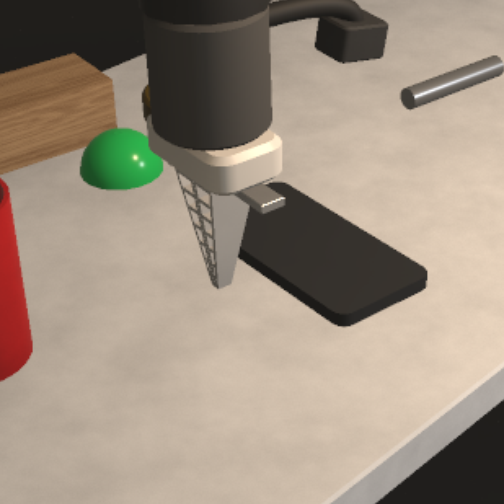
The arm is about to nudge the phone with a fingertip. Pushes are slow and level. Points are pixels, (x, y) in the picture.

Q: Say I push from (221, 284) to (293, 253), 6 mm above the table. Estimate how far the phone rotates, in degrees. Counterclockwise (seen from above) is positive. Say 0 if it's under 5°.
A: 0
